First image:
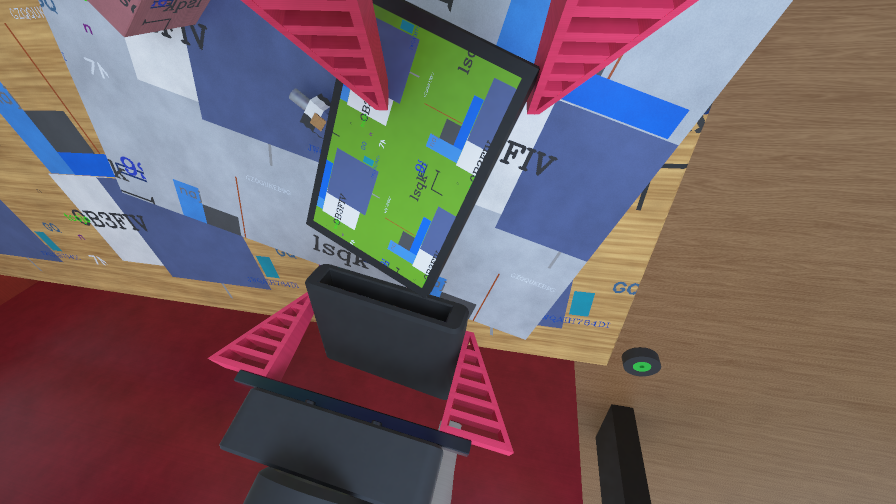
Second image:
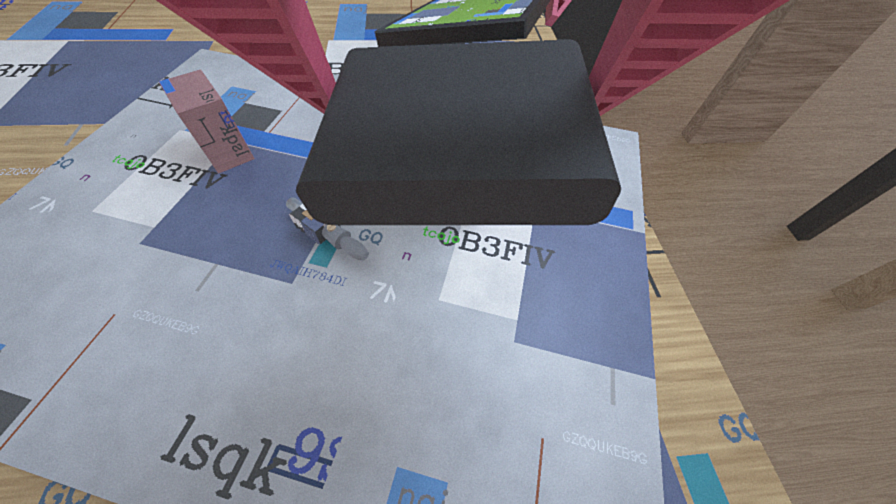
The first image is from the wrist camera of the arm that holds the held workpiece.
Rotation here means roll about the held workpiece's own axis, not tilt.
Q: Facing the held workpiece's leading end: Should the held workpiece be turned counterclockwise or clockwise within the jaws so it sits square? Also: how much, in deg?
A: clockwise, 22 degrees
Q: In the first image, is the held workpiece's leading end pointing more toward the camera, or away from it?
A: away
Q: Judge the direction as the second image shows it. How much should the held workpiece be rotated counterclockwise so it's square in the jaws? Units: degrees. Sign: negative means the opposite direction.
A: -22
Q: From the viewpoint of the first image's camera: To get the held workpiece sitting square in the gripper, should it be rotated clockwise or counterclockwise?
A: counterclockwise
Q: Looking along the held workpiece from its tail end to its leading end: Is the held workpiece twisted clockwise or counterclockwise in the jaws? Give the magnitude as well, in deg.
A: clockwise, 22 degrees
